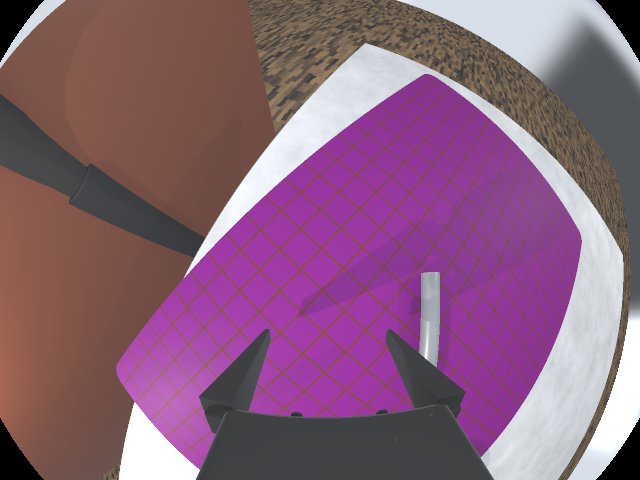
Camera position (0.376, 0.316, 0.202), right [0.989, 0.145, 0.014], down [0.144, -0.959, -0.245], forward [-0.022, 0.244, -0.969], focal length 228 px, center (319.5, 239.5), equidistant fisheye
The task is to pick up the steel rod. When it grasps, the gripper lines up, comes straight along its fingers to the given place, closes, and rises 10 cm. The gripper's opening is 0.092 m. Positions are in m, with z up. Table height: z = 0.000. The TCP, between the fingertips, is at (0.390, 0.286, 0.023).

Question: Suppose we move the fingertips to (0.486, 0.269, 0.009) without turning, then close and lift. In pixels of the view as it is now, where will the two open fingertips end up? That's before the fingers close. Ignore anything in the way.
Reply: (382, 364) and (467, 351)

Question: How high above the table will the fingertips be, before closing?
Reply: 0.009 m

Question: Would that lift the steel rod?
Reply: Yes
